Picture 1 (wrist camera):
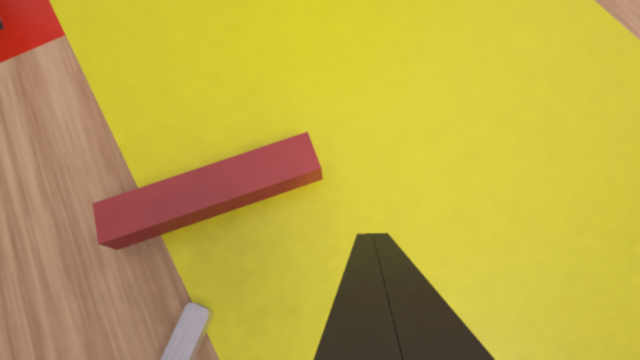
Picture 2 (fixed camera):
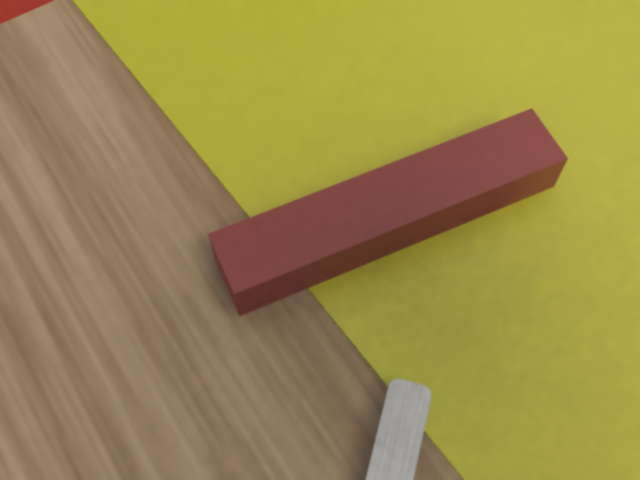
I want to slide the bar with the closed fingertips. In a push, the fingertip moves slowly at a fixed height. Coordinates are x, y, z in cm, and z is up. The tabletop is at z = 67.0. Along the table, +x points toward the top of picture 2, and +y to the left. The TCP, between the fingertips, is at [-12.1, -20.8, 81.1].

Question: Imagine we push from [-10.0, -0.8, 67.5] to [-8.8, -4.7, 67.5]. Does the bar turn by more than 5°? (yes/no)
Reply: no
